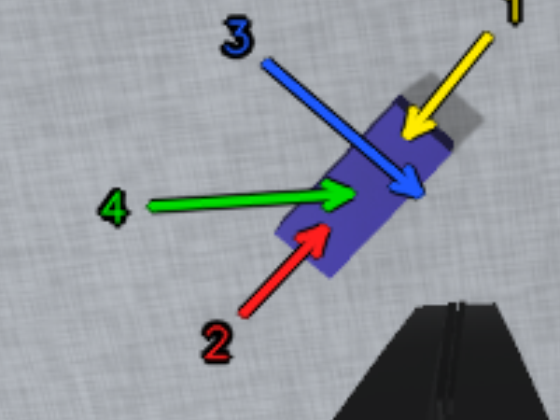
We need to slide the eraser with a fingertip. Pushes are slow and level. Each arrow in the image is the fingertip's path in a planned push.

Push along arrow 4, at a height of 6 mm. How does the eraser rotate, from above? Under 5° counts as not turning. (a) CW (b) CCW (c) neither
b
